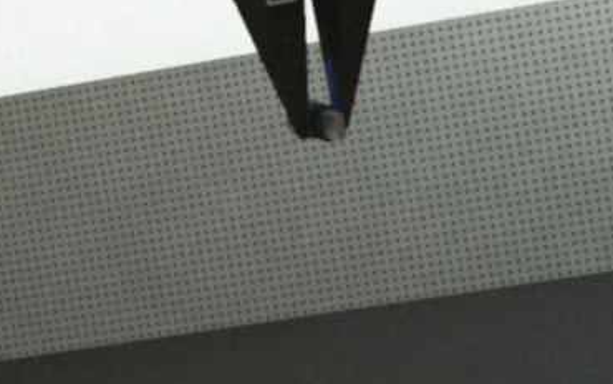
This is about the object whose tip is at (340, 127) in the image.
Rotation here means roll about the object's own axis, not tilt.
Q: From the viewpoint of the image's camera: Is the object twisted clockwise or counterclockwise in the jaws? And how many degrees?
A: 4° counterclockwise
